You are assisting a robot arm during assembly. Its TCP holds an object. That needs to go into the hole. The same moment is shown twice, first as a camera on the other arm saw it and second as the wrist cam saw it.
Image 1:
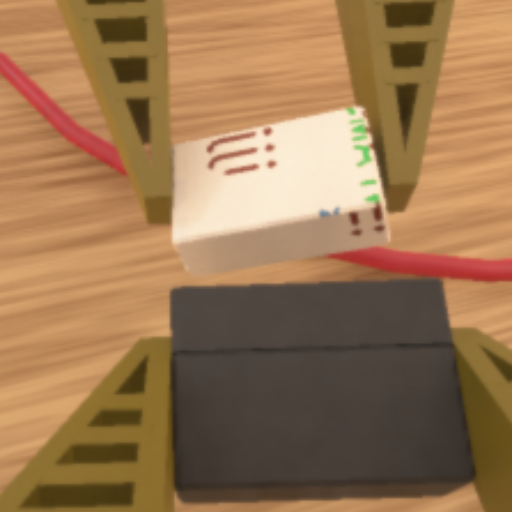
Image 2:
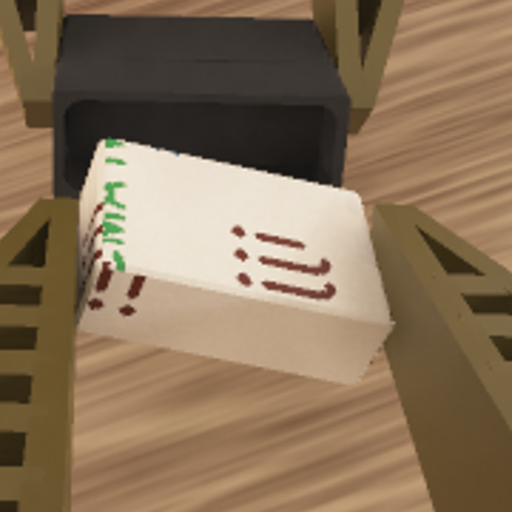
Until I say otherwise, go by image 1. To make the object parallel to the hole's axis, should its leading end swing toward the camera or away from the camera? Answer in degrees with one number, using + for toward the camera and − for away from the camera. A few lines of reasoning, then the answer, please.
Leading end at (281, 243)
20 mm back along its center line: (272, 157)
If it were straight, that would be at (273, 144)
The difference has a component of 10.7 px away from the camera
At about 2.55 px/mm, that's 10.7 / 2.55 = 4.2 mm
Its tail end leans asin(4.2 / 20) = 12° that way, so its leading end points toward the camera
Answer: -12
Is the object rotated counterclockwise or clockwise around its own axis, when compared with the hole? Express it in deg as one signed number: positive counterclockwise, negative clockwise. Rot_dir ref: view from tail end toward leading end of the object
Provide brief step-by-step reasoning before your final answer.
Across its leading end, its midline runs from (183, 261) to (385, 225)
Matched to the hole, that would run from (179, 247) to (384, 240)
So it's rolled about 14° clockwise
Answer: -14
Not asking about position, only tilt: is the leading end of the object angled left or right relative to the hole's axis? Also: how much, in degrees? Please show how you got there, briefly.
Leading end at (281, 243)
20 mm back along its center line: (272, 157)
If it were straight, that would be at (273, 144)
The difference has a component of 2.6 px left
At about 5.32 px/mm, that's 2.6 / 5.32 = 0.5 mm
Its tail end leans asin(0.5 / 20) = 1° that way, so its leading end points right
Answer: Right, 1 deg
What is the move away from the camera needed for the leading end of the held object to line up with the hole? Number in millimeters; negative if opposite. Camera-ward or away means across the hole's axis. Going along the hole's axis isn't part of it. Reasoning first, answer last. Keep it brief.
Image 1: leading end at (281, 243), hole at (300, 301)
Image 2: leading end at (218, 195), hole at (198, 149)
Let g be the gap along the axis, d the offset away from image 1's camera, and s the offset to the right in image 1
s ≈ -2.3 mm
In image 1 it looks 10.2 mm out along the axis: 0.95 g - 0.32 d = 10.2
In image 2 it looks 6.7 mm out along the axis: 0.48 g + 0.84 d - 0.25 s = 6.7
Solving: g = 11.1 mm, d = 1.0 mm
Answer: -1.0
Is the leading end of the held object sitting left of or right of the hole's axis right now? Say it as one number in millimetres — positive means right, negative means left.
-2.3
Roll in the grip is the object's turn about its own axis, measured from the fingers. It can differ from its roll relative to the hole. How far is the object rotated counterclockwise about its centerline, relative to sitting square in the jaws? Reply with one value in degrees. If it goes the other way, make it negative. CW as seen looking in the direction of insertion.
-14
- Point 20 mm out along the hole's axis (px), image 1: (290, 194)
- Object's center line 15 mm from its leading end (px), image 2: (227, 277)
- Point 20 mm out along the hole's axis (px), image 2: (208, 223)
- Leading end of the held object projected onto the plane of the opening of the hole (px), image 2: (212, 157)
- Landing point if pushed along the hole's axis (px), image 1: (287, 304)
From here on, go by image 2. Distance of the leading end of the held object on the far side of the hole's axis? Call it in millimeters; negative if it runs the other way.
1.6
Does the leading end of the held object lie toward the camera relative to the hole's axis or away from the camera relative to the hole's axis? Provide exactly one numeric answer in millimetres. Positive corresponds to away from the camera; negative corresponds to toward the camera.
1.6
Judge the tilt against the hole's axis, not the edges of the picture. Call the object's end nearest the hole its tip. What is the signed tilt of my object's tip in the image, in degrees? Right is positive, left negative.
2°
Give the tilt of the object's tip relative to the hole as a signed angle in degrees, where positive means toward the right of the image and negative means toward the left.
+2°
